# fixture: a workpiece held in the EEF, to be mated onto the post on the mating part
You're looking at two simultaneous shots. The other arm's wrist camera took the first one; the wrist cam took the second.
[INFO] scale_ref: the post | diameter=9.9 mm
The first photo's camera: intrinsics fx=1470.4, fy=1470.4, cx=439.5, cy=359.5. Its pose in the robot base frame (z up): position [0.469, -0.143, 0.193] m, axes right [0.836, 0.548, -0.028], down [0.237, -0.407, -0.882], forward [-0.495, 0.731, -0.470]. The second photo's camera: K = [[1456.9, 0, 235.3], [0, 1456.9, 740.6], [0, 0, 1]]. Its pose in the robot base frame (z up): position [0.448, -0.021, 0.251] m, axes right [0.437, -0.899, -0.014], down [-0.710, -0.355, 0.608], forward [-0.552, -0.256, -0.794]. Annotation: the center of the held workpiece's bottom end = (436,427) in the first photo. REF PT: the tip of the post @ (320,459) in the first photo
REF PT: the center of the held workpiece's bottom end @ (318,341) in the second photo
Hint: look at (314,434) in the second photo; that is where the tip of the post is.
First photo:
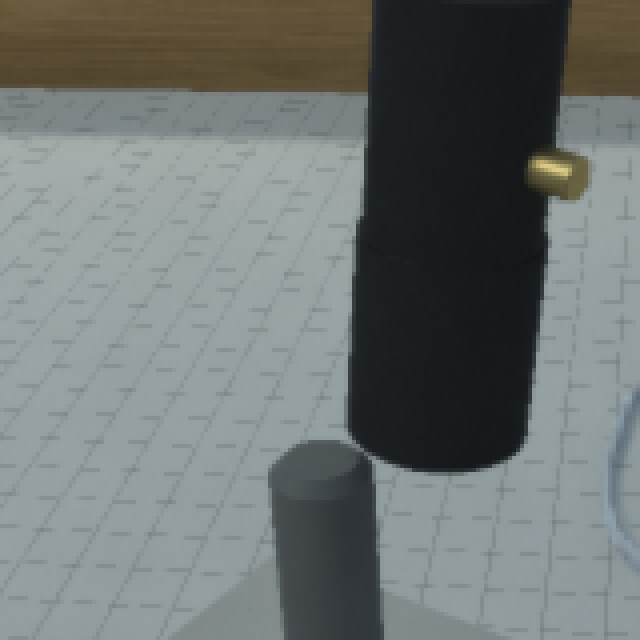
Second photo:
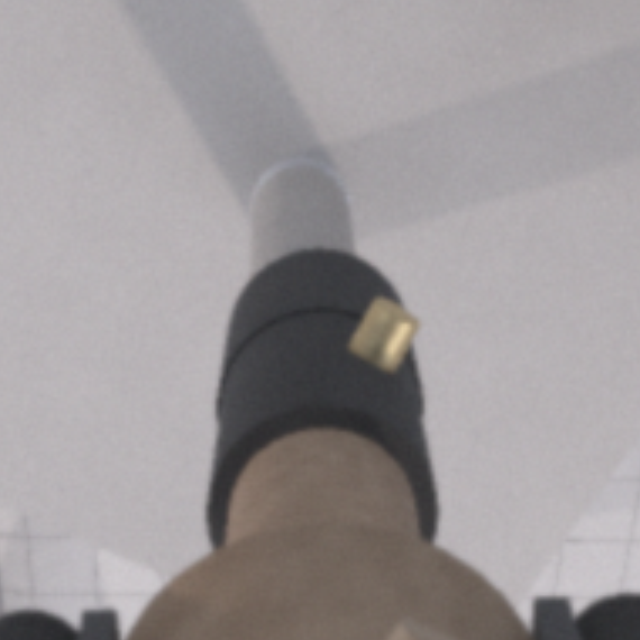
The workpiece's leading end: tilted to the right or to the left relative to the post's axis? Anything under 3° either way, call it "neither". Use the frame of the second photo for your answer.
neither
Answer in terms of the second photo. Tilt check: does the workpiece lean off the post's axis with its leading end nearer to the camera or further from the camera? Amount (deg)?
further, 6°
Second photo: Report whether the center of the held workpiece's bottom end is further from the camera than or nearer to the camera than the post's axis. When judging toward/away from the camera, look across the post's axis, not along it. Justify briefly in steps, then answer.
The second photo: leading end at (318,341), post at (314,434)
The first photo: leading end at (436,427), post at (320,459)
Let g be the gap along the axis, d the offset away from the second photo's camera, and s the offset to the right in the second photo
s ≈ 0.9 mm
In the second photo it looks -8.2 mm out along the axis: 0.43 g + 0.9 d - 0.01 s = -8.2
In the first photo it looks 1.9 mm out along the axis: 0.85 g + 0.07 d - 0.52 s = 1.9
Solving: g = 3.7 mm, d = -10.9 mm
Answer: nearer
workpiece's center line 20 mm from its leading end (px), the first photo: (453,222)
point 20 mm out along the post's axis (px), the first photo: (304,261)
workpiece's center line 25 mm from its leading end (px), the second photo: (320,438)
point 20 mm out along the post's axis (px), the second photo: (321,537)
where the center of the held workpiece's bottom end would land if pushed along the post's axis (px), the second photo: (316,325)
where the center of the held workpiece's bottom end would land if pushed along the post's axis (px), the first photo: (437,463)
